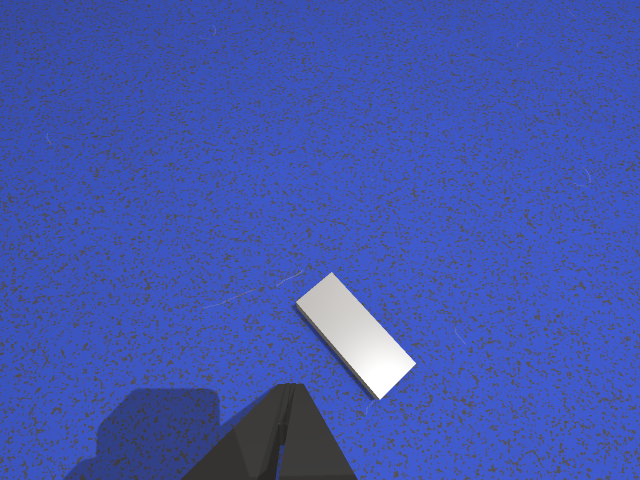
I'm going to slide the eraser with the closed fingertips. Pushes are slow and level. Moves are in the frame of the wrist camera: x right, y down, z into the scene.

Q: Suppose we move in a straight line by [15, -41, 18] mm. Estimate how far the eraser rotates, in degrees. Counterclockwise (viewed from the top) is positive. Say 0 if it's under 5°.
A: -32
